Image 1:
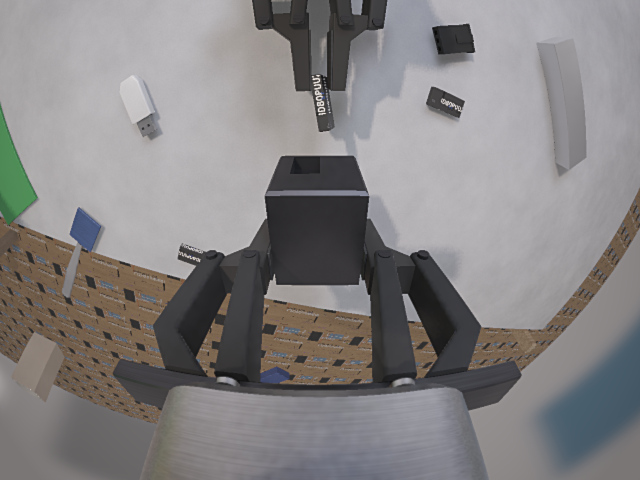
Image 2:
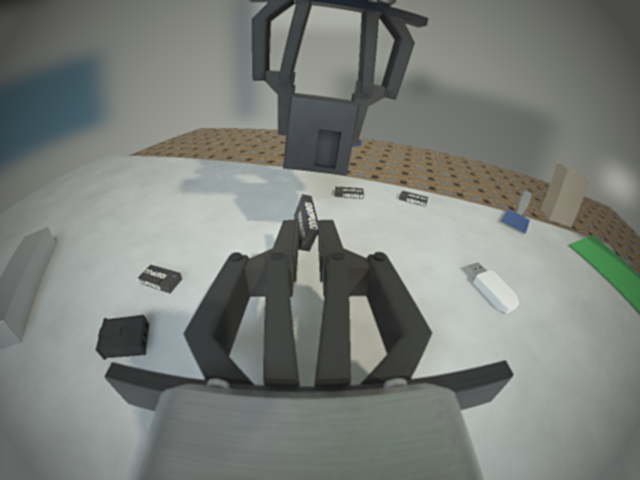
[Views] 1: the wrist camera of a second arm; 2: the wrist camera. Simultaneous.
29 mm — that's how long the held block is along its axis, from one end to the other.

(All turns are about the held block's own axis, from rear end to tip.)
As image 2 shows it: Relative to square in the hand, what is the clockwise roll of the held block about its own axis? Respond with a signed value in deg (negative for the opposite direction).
20
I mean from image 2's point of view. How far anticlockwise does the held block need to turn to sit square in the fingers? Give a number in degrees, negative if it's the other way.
20
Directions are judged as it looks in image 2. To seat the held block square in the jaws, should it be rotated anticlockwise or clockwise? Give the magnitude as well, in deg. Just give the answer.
anticlockwise, 20°
